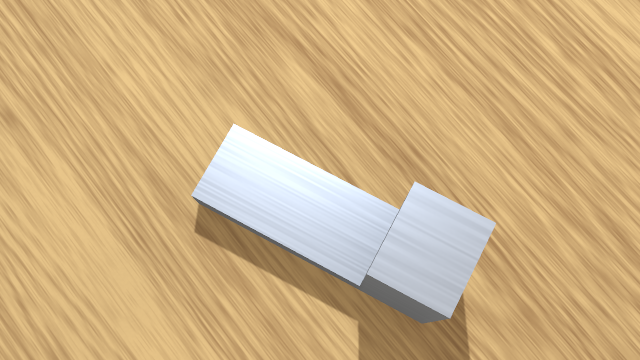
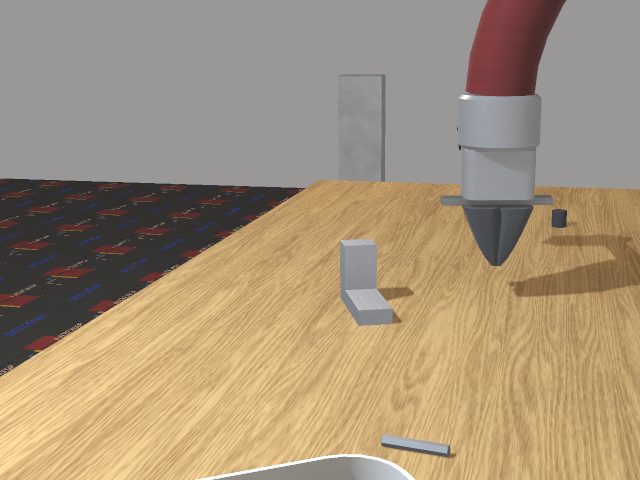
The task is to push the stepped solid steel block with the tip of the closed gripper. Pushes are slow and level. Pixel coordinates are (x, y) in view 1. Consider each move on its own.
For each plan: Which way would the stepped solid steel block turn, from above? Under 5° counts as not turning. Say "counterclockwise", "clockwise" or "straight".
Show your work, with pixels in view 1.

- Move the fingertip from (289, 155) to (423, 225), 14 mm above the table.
Center of mass: (366, 237)
Looking along the push, its line passes 11 mm left of the center of mass.
Pushing on the left turns it clockwise.
Answer: clockwise

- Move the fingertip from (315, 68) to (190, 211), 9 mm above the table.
Center of mass: (366, 237)
Looking along the push, its line passes 47 mm right of the center of mass.
Pushing on the right turns it counterclockwise.
Answer: counterclockwise

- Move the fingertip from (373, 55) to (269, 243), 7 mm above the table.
Center of mass: (366, 237)
Looking along the push, its line passes 25 mm right of the center of mass.
Pushing on the right turns it counterclockwise.
Answer: counterclockwise

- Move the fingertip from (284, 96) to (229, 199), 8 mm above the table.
Center of mass: (366, 237)
Looking along the push, its line passes 43 mm right of the center of mass.
Pushing on the right turns it counterclockwise.
Answer: counterclockwise
